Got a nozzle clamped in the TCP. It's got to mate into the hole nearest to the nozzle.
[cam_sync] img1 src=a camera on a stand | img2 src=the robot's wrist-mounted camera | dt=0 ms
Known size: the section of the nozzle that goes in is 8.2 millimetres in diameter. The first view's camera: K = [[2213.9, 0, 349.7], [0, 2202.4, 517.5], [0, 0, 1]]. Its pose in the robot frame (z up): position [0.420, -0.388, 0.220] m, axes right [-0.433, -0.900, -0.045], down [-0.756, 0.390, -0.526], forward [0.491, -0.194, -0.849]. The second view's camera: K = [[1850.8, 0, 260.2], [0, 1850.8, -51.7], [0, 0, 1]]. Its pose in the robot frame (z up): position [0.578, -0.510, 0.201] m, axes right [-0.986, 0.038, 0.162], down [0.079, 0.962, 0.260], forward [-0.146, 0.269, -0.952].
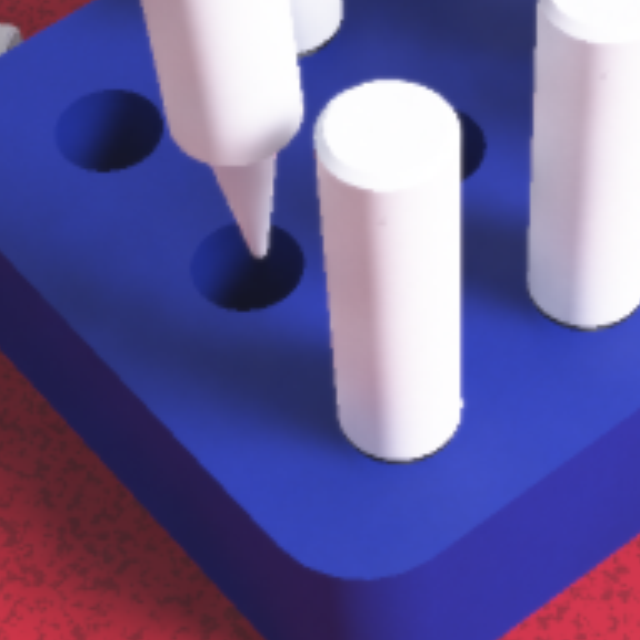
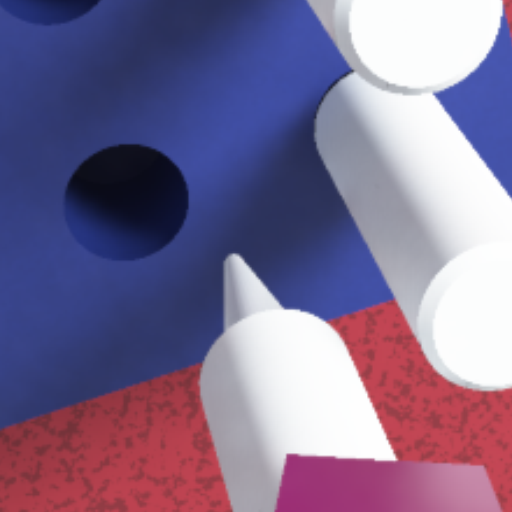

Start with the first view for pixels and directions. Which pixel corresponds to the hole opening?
(247, 265)

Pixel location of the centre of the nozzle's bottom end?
(259, 250)

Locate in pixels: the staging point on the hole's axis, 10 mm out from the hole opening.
(239, 207)

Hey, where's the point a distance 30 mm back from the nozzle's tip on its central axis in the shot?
(224, 53)

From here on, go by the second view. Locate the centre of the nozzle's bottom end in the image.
(233, 262)

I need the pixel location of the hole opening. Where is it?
(126, 203)

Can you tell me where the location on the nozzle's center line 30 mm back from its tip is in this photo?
(295, 432)

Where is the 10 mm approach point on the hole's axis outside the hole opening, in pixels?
(136, 243)

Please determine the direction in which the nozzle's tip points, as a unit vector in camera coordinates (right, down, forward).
[-0.18, -0.29, 0.94]

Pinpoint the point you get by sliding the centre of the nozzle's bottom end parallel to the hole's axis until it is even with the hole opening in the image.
(214, 207)

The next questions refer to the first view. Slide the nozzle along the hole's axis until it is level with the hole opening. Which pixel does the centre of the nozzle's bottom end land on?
(269, 327)

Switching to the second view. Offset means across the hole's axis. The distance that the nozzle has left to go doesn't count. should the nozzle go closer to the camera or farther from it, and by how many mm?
closer to the camera, 3.2 mm

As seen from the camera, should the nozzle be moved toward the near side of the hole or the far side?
near

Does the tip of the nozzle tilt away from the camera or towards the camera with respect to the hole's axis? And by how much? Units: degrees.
towards, 2 degrees

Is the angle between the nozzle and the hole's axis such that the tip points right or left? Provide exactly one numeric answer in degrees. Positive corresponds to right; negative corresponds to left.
0

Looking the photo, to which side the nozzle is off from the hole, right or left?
Right
